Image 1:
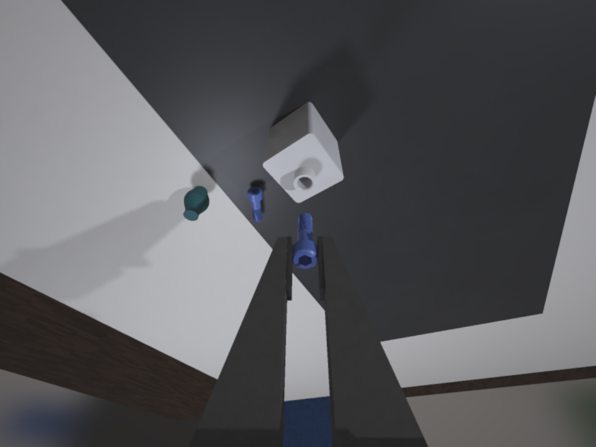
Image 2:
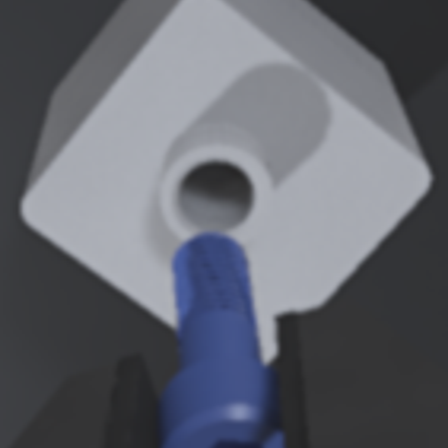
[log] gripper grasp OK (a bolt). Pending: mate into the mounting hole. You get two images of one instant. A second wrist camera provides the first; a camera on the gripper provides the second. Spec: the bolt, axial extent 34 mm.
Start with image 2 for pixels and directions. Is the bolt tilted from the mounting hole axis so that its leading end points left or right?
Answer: left
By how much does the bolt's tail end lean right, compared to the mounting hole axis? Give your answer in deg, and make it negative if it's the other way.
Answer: 2
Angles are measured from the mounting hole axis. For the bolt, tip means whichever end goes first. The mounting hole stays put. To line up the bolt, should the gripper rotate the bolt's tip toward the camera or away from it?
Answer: Rotate the tip 7° away from the camera.
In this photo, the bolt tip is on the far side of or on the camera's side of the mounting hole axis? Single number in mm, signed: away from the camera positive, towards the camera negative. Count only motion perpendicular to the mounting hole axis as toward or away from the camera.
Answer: -3.5
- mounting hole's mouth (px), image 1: (304, 183)
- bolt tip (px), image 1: (305, 218)
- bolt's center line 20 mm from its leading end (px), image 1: (305, 241)
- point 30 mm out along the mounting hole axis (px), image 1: (304, 217)
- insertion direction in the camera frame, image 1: [0.01, -0.70, 0.71]
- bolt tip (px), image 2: (209, 263)
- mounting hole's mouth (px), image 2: (216, 198)
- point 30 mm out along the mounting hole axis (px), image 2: (221, 305)
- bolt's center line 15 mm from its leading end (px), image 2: (219, 345)
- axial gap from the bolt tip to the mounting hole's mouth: 27.0 mm
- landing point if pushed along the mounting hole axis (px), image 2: (207, 172)
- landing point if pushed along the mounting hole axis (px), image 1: (304, 188)
